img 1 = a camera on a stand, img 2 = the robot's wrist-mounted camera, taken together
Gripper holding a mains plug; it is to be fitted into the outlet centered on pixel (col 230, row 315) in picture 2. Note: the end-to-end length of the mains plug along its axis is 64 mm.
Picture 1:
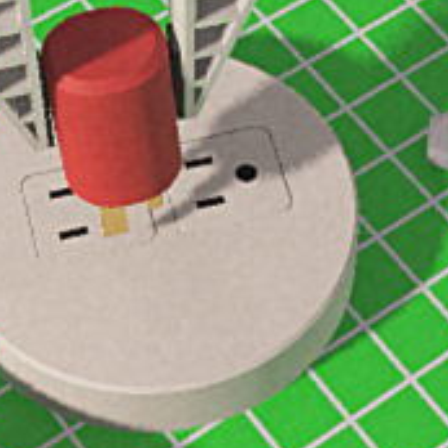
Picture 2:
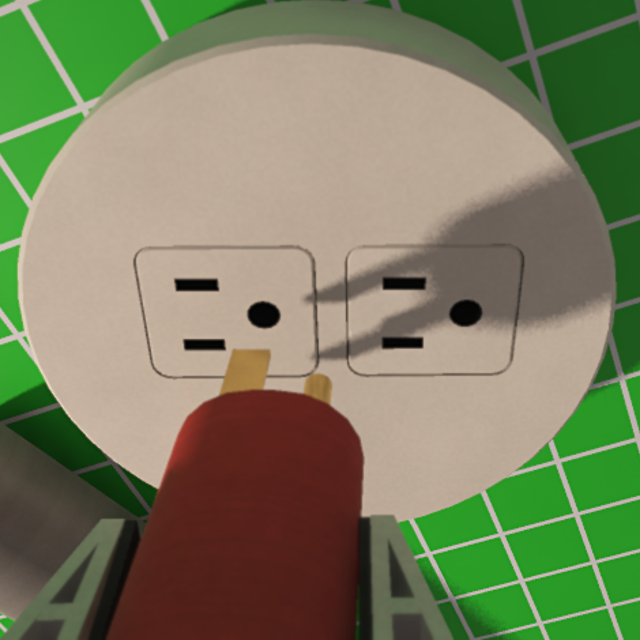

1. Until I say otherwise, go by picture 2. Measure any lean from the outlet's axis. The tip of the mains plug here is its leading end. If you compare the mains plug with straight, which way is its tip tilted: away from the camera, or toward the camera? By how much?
Away from the camera, 2.3 degrees

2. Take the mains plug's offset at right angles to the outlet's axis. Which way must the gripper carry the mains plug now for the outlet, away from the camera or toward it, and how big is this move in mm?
Toward the camera, 6.2 mm.

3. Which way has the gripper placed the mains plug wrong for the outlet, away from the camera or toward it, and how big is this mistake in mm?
Away from the camera, 6.2 mm.

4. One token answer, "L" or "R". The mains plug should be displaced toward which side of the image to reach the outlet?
L

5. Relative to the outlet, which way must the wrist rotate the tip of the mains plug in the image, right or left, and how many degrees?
Left, 2.8 degrees
